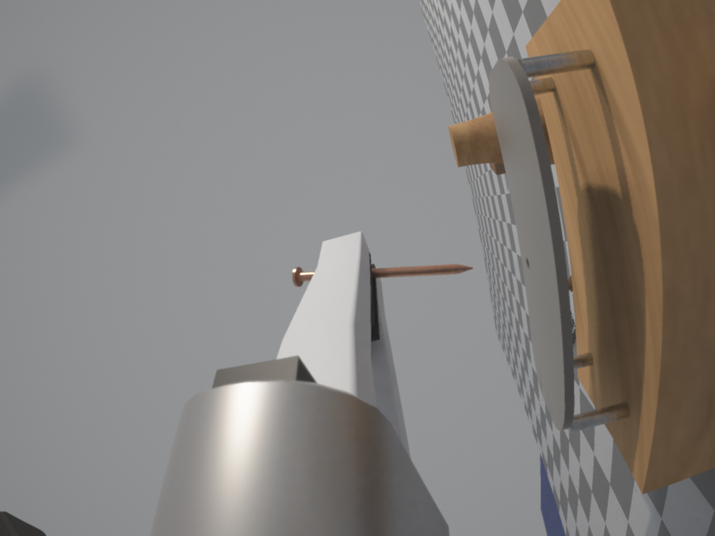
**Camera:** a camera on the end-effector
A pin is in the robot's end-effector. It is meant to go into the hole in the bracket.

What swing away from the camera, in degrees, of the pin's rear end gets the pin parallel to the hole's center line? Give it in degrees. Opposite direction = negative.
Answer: -6
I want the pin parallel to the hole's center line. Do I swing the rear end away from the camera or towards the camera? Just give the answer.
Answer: Towards
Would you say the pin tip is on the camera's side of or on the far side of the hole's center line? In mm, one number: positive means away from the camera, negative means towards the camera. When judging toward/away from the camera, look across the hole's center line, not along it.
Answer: +1.1
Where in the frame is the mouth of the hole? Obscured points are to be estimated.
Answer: (527, 264)
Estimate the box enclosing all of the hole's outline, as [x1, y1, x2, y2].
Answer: [526, 258, 529, 271]
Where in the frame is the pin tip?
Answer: (472, 268)
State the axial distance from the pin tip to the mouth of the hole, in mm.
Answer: 18.2
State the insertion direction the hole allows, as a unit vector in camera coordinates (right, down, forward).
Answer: [0.95, -0.19, -0.24]
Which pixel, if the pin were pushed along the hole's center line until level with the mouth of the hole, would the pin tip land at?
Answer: (525, 257)
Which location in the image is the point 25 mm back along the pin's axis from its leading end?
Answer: (399, 272)
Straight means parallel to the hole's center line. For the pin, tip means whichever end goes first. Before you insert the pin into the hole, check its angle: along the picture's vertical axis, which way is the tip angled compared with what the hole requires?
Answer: Down
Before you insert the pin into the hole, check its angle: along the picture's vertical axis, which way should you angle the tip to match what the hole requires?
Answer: Up
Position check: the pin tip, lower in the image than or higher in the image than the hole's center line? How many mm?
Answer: 2.6 mm higher
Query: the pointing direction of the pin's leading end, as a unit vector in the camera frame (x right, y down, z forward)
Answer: [0.94, -0.06, -0.34]
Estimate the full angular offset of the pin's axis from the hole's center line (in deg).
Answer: 10
